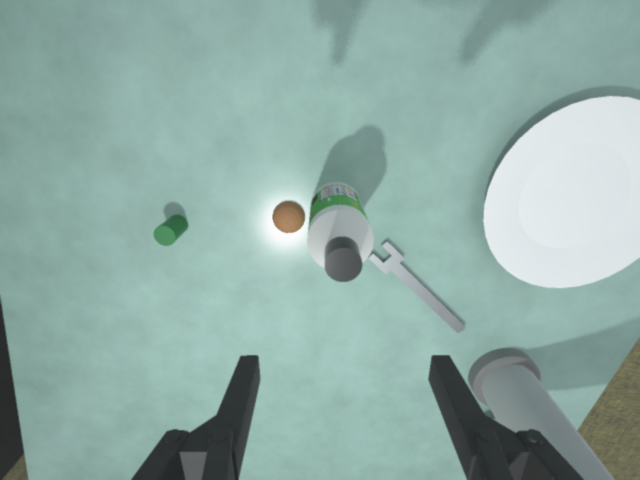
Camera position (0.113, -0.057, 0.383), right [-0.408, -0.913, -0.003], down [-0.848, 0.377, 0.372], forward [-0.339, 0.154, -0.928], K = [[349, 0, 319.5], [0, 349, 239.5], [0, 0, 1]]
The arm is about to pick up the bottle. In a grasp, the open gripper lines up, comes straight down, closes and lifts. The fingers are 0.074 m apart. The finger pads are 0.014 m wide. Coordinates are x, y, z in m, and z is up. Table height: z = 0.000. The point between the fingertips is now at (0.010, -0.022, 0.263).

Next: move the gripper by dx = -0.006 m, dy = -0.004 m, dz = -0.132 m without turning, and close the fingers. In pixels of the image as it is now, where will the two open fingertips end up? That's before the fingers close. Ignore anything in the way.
(295, 253) and (389, 253)

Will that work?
Yes
